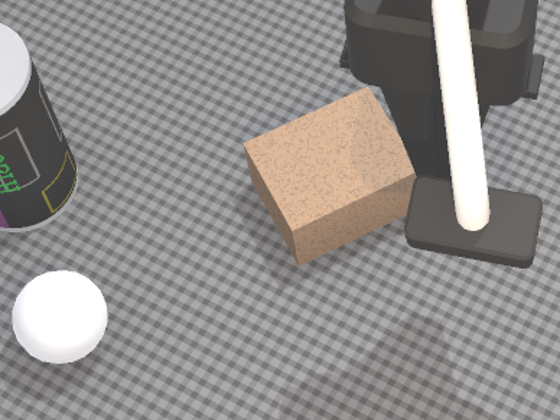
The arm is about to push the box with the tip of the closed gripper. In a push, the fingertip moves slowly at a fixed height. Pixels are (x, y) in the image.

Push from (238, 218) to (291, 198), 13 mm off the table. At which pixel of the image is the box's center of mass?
(333, 175)

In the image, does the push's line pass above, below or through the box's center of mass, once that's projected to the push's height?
Through it

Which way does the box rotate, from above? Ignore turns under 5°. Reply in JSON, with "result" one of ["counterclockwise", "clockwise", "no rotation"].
{"result": "no rotation"}
